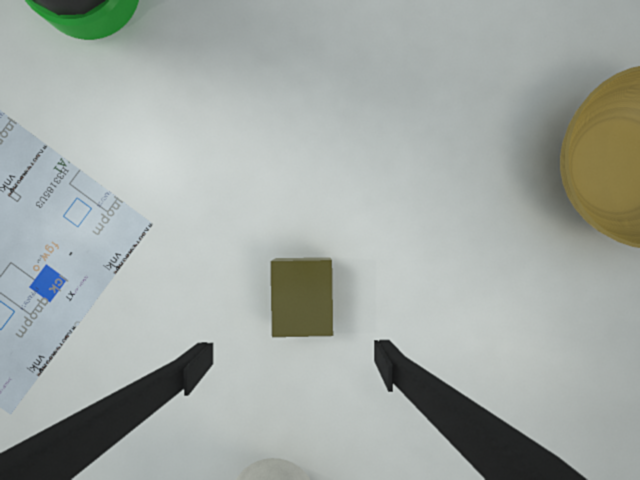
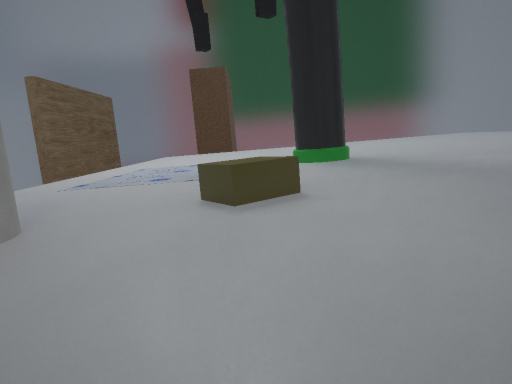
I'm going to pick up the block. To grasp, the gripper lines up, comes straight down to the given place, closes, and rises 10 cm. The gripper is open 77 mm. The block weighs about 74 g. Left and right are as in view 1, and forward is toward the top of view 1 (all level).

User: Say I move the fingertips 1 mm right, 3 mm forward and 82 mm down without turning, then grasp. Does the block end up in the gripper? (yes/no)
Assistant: no

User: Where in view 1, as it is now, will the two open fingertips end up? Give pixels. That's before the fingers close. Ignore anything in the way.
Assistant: (252, 305) and (353, 304)

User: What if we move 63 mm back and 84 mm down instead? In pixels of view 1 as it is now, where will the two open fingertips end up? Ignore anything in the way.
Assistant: (252, 389) and (351, 387)

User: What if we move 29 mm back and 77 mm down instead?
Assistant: (249, 349) and (353, 347)

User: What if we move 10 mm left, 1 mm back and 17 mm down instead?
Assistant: (205, 341) and (348, 339)

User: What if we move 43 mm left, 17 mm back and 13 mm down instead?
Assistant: (140, 375) and (287, 373)
